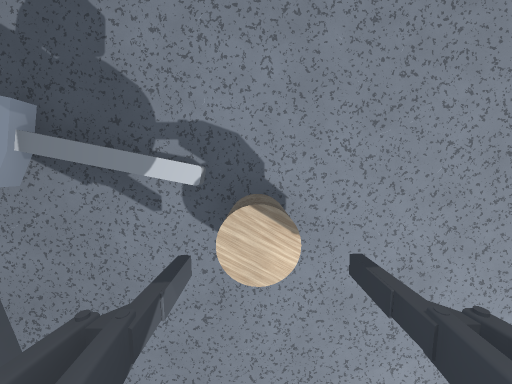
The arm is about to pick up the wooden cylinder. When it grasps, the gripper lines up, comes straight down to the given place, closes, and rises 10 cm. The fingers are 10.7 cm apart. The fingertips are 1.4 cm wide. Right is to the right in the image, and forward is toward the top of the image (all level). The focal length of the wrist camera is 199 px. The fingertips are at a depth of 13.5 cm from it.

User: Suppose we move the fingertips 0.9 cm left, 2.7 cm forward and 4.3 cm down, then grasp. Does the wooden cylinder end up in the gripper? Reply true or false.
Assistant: true

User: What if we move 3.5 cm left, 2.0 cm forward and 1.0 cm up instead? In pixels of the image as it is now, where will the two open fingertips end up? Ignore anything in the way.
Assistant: (128, 242) and (301, 240)
